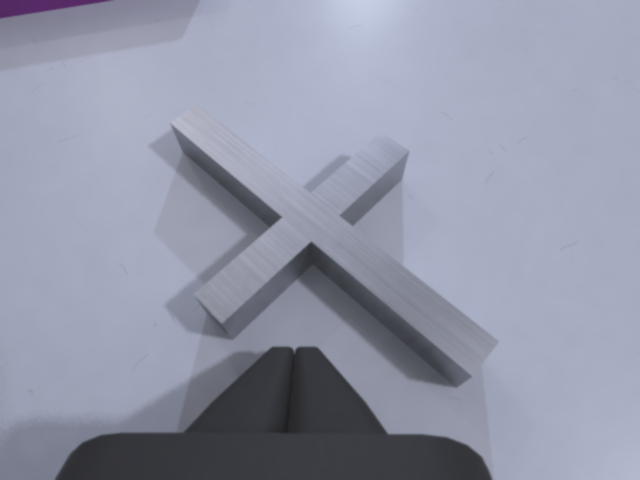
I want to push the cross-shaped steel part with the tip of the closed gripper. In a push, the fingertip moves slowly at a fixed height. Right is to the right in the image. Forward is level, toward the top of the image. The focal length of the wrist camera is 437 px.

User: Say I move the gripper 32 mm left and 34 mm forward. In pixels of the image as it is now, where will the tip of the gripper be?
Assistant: (208, 269)

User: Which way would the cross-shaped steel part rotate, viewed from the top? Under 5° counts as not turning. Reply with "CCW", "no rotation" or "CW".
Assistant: CW

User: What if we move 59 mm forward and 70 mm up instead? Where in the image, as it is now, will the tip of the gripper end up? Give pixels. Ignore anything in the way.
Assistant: (283, 53)

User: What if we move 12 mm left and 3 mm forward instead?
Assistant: (259, 355)

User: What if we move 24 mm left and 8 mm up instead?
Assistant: (213, 360)
